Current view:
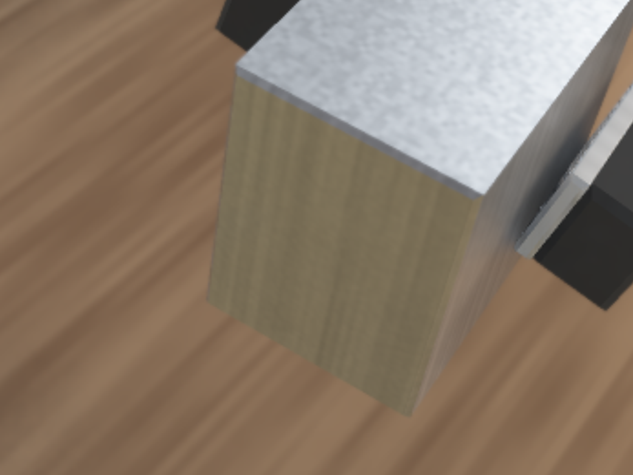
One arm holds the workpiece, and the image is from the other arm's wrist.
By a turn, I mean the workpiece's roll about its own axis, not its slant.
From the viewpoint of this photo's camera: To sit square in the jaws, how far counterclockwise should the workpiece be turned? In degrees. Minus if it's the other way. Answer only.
-12
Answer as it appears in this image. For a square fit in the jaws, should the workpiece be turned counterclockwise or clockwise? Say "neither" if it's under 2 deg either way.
Clockwise
